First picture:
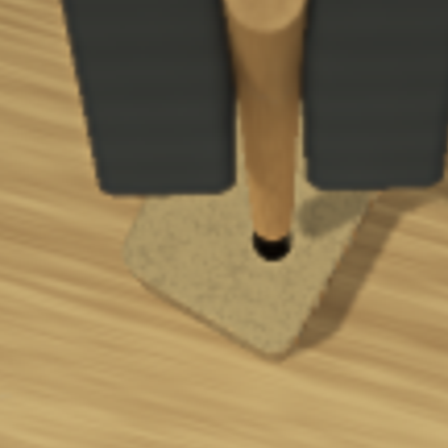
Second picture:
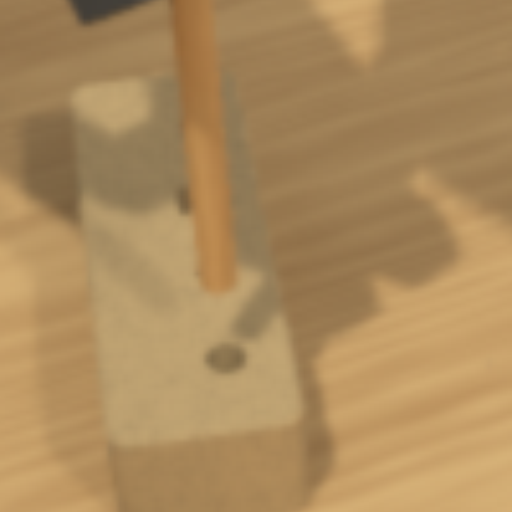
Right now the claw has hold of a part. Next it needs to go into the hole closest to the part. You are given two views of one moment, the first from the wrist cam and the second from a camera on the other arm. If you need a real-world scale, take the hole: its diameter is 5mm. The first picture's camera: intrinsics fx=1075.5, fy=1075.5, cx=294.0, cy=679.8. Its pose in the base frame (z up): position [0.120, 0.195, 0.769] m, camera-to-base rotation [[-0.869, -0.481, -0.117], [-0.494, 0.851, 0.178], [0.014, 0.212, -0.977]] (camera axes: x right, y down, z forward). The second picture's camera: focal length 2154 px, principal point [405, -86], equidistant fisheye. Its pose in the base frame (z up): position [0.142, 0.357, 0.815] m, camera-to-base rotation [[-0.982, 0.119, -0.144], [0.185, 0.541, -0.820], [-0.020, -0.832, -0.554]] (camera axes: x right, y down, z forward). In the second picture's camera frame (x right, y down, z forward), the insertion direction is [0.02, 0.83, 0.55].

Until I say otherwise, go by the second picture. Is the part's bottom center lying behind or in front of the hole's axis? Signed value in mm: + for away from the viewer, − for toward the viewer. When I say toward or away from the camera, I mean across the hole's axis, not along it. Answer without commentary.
-0.1
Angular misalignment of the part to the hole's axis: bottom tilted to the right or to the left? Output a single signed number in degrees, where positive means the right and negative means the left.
0
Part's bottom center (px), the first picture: [272, 218]
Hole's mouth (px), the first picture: [272, 239]
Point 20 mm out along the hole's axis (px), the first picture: [271, 202]
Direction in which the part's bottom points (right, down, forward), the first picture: [-0.01, -0.21, 0.98]
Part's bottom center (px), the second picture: [218, 280]
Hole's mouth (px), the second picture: [226, 358]
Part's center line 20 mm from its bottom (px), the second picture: [205, 148]
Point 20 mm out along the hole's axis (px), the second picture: [213, 235]
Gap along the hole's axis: 12.9 mm
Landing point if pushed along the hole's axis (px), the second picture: [227, 358]
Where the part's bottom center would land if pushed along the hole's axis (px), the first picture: [273, 240]
